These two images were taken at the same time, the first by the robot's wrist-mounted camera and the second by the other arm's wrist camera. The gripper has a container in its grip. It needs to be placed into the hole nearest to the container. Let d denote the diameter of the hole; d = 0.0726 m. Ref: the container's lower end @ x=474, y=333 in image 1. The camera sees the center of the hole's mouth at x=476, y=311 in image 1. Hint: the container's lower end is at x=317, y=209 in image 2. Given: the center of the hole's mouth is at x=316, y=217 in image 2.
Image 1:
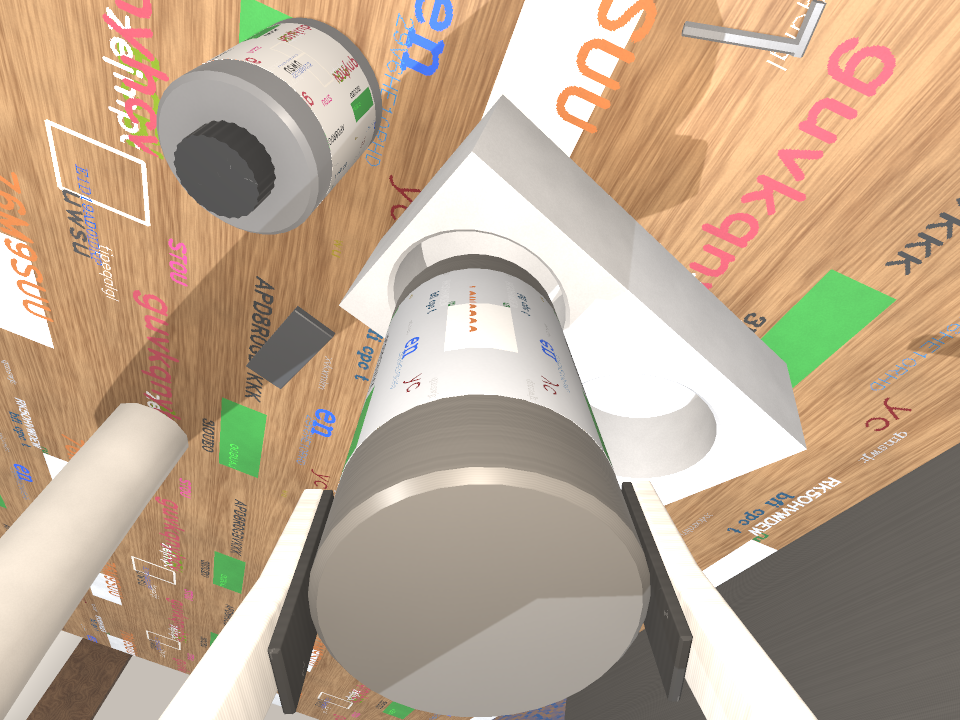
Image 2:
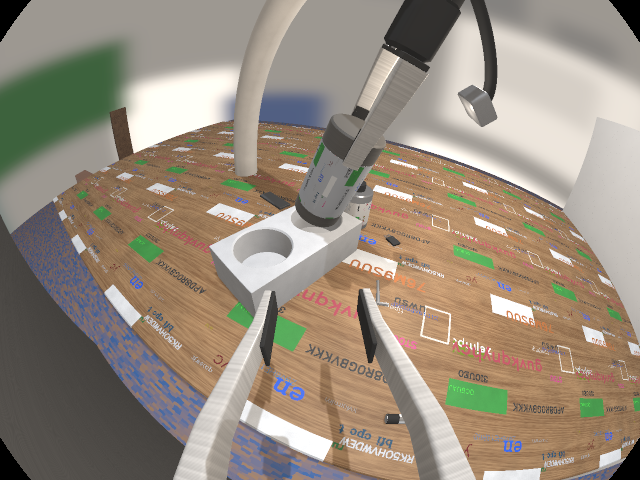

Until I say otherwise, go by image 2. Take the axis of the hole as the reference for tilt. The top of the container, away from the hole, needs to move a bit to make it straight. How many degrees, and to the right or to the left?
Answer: 17° to the left
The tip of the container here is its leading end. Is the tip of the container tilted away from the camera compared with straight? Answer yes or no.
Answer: yes
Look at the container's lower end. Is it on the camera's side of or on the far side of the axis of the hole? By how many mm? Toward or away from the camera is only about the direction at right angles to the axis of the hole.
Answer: Camera's side, 2.4 mm
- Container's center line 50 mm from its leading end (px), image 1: x=476, y=396
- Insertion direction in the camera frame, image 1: [0.21, -0.67, 0.72]
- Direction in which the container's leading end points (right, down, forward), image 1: [-0.03, -0.43, 0.90]
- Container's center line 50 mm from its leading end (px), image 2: x=330, y=183
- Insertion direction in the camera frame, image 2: [-0.07, 0.78, 0.62]
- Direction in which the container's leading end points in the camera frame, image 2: [-0.35, 0.56, 0.75]
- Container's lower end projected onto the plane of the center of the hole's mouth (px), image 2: x=316, y=217
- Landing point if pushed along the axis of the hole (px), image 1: x=482, y=311
